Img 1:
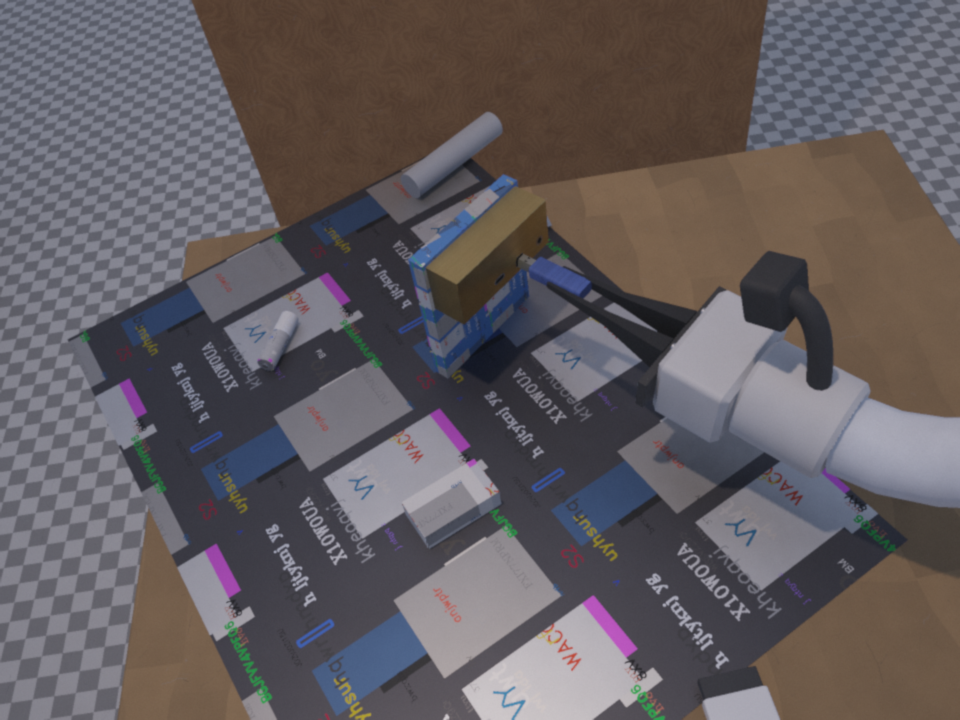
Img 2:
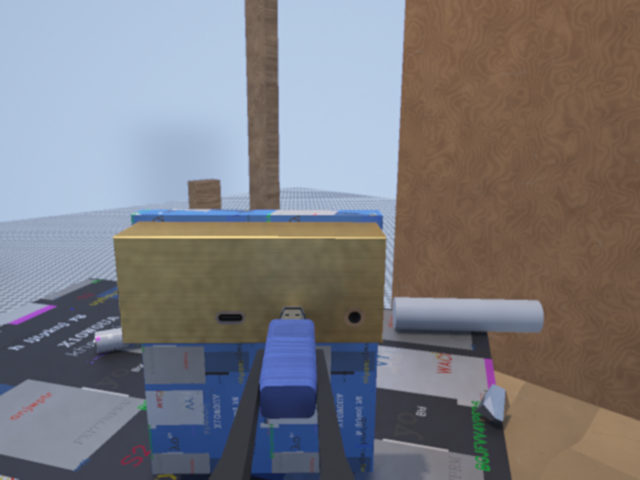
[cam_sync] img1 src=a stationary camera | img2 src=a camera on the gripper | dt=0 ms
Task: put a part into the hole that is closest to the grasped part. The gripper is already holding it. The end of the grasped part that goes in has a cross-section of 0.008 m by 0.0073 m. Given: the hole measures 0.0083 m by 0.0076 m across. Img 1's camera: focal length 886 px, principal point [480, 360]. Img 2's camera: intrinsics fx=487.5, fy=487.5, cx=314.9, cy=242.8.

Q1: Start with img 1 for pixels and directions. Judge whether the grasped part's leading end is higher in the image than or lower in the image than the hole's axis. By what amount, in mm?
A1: 0.0 mm
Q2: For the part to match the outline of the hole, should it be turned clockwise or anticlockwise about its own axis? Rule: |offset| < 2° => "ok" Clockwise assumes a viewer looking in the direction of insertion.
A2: ok
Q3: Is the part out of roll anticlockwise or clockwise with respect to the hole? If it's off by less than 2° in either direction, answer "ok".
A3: ok
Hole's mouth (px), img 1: [519, 259]
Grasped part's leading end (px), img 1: [521, 260]
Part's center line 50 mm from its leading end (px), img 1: [580, 289]
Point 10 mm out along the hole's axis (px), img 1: [531, 265]
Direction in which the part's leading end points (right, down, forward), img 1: [-0.77, -0.44, 0.47]
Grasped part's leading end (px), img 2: [292, 318]
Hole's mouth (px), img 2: [292, 317]
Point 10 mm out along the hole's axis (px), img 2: [292, 328]
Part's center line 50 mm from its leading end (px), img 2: [288, 393]
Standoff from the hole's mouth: 1.2 mm
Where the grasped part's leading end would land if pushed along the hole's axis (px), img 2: [292, 317]
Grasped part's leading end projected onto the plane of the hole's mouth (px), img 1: [519, 259]
